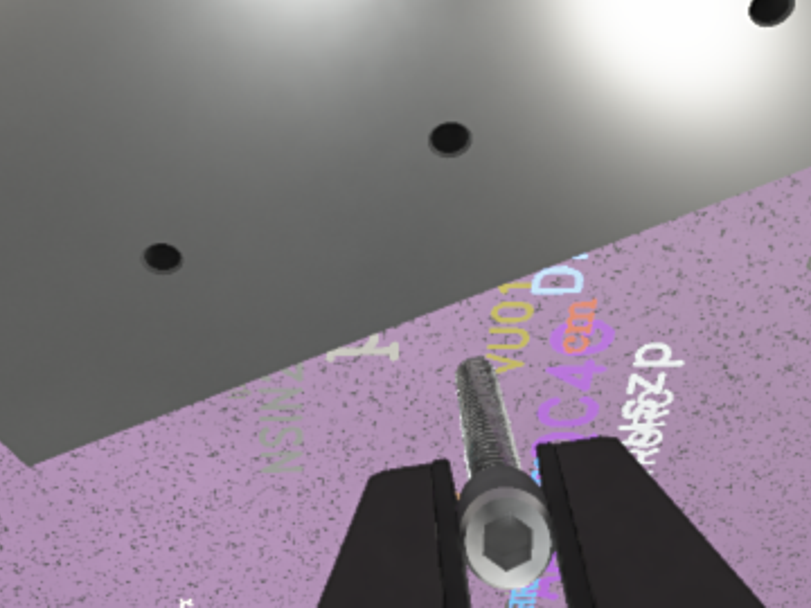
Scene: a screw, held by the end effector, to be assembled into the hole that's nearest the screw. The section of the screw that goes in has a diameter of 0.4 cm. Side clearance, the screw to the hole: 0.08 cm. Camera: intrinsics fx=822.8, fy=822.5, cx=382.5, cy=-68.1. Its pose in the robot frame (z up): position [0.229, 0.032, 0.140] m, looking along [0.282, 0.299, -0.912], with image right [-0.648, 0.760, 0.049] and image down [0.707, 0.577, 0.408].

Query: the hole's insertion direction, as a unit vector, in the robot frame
[0.00, 0.00, -1.00]
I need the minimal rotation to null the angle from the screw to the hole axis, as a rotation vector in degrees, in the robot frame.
[-22, 20, 0]
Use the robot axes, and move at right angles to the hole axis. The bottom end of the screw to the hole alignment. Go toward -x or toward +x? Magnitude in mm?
3.7 mm +x
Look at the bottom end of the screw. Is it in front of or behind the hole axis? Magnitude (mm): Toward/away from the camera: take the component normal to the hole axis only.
8.2 mm in front
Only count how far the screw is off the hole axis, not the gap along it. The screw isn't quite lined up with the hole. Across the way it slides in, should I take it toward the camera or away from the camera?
away
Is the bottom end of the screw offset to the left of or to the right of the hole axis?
left
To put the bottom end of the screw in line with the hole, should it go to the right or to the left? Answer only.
right
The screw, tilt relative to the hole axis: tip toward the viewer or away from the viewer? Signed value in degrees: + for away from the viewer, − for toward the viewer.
30
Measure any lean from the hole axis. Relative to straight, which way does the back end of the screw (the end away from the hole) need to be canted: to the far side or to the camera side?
Far side
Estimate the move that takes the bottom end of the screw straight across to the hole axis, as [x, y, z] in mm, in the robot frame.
[3.7, 7.5, 0.0]
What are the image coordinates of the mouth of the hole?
[450, 140]
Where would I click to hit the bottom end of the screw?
[476, 377]
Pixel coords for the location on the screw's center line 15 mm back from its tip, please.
[493, 469]
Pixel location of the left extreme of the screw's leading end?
[454, 381]
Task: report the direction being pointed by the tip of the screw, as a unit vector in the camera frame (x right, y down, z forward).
[0.03, 0.09, 1.00]
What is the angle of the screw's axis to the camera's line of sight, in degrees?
24
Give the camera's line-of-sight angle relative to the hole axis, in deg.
39
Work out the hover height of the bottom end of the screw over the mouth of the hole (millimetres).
43.9
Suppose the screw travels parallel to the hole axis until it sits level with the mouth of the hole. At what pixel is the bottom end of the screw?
[428, 96]
